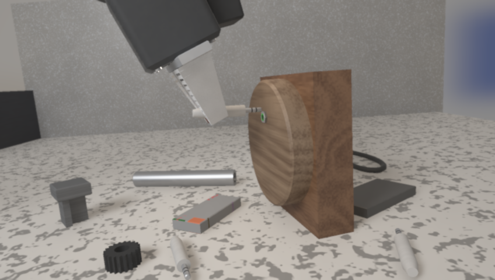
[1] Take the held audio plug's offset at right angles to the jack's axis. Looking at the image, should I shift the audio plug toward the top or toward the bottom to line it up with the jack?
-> Shift it toward the bottom of the image.

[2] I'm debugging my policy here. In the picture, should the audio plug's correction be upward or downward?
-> Downward

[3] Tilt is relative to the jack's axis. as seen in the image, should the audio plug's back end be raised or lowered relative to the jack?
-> it should be lowered.
